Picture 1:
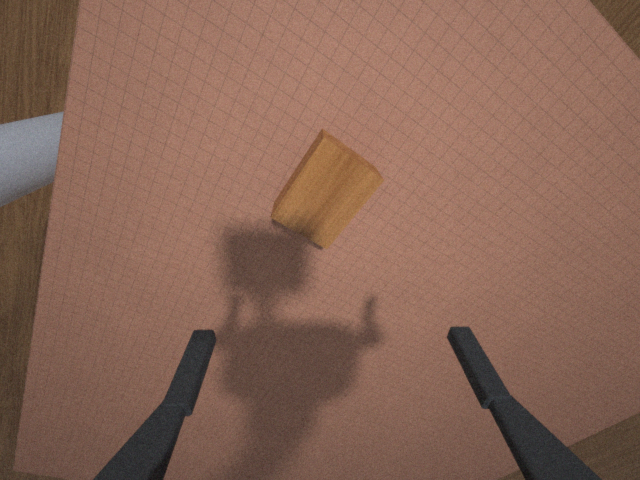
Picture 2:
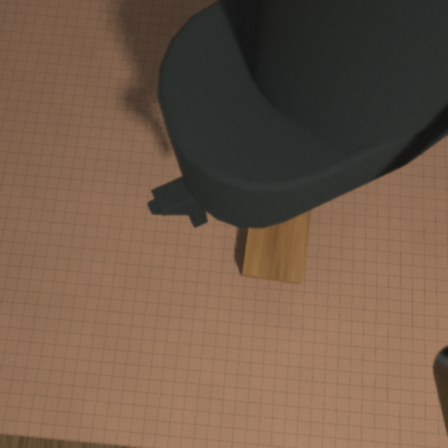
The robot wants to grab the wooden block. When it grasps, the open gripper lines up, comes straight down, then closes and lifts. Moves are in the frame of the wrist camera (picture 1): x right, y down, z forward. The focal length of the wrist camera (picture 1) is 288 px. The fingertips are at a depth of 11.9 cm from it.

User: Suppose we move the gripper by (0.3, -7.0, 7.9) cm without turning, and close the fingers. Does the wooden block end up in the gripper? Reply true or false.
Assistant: true

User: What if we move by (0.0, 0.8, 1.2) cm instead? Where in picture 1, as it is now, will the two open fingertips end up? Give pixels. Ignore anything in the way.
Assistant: (225, 343) and (436, 340)

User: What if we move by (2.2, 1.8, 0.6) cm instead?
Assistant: (272, 372) and (492, 368)
